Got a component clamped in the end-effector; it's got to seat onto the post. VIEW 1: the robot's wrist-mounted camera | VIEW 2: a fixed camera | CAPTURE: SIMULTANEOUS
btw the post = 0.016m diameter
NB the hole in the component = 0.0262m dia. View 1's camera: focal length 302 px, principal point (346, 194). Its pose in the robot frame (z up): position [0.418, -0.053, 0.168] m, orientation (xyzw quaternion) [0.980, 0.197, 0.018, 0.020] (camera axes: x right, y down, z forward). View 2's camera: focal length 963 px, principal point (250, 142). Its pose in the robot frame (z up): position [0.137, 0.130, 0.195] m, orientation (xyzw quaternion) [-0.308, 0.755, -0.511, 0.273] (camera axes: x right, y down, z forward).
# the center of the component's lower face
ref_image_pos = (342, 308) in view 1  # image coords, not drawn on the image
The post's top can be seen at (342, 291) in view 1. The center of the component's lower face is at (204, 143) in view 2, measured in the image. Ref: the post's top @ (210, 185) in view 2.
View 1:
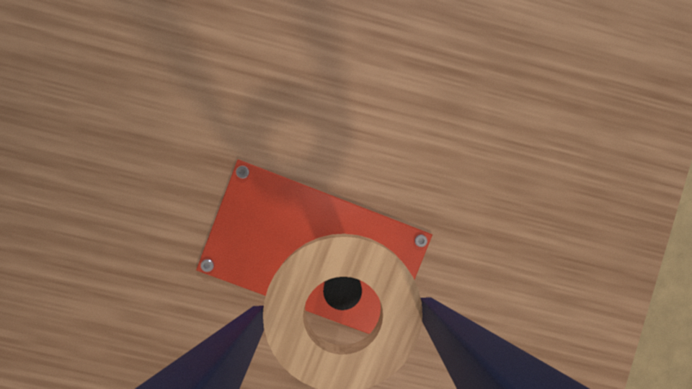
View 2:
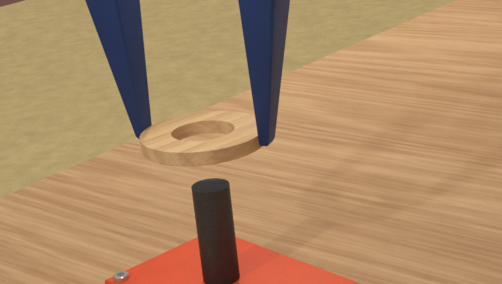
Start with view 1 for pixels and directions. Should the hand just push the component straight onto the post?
Yes. It's lined up and straight, so push it straight on.
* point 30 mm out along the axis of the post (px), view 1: (344, 326)
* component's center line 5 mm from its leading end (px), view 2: (203, 132)
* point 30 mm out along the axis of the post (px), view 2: (202, 117)
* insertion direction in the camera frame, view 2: [0.10, 0.94, 0.33]
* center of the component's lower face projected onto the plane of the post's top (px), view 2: (209, 186)
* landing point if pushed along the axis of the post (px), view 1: (342, 288)
